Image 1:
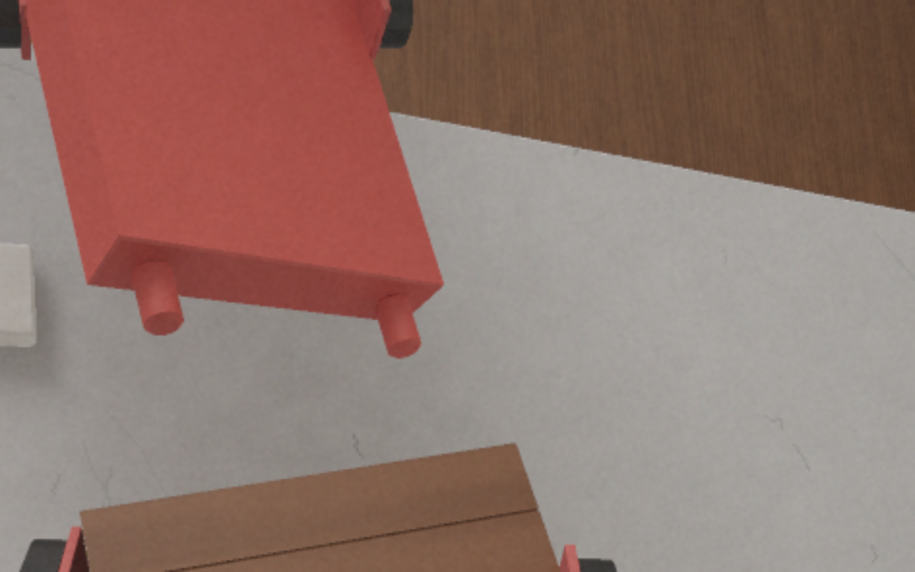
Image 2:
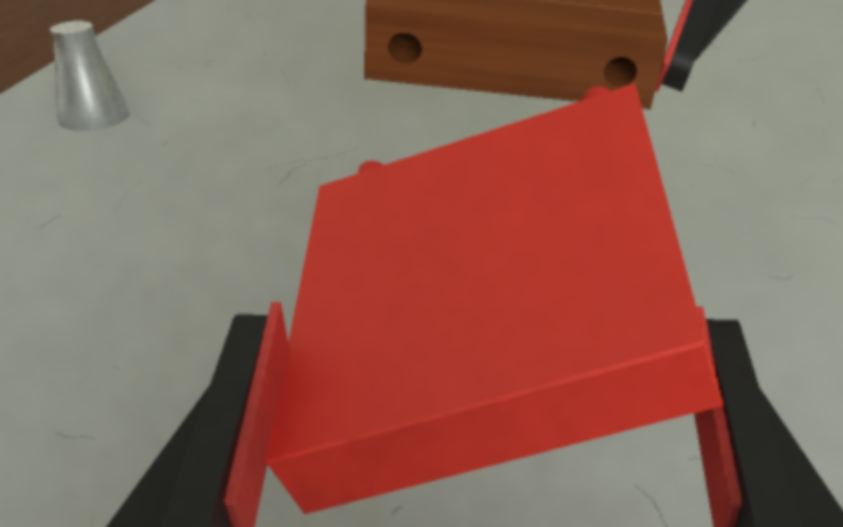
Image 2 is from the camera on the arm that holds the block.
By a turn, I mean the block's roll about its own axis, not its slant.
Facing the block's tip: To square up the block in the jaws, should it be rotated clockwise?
No
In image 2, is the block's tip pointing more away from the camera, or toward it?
Away
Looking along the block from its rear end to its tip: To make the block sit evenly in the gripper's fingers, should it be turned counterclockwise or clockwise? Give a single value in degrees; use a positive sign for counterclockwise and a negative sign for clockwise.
-19.8
